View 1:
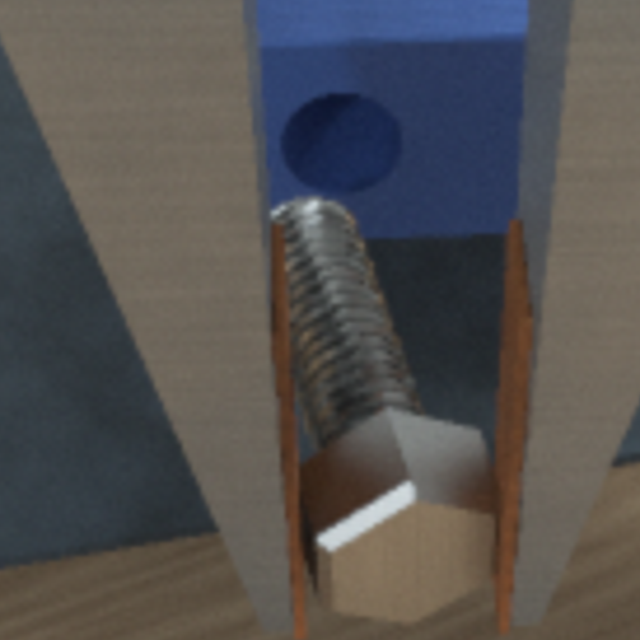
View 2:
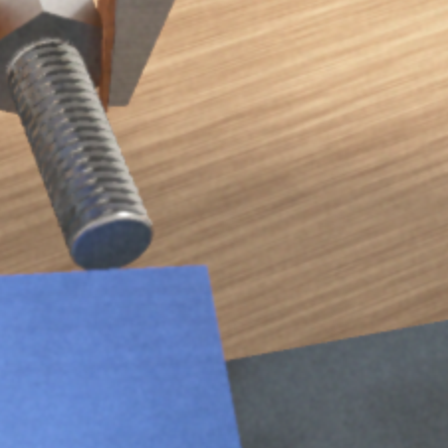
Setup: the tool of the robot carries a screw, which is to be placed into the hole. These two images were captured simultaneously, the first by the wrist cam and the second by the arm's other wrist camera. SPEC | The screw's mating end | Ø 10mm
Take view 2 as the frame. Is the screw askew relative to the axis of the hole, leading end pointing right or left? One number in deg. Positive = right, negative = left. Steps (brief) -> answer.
Leading end at (113, 246)
30 mm back along its center line: (41, 62)
If it were straight, that would be at (88, 61)
The difference has a component of 47.1 px left
At about 8.08 px/mm, that's 47.1 / 8.08 = 5.8 mm
Its tail end leans asin(5.8 / 30) = 11° that way, so its leading end points right
=> 11

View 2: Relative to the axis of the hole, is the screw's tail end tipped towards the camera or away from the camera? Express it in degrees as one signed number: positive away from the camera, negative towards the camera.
-3
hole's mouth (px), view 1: (341, 145)
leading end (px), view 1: (303, 240)
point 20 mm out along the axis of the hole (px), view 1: (353, 310)
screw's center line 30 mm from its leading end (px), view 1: (390, 496)
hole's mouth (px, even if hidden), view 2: (86, 333)
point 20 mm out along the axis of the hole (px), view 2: (70, 192)
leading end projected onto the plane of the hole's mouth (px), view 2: (124, 330)
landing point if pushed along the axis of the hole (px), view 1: (298, 145)

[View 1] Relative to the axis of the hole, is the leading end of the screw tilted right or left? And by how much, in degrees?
left, 11°

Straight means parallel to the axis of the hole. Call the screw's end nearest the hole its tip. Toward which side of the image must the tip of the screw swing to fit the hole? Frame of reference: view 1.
Right

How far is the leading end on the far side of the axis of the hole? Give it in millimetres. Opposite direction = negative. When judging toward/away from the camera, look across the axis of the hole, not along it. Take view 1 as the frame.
-0.2
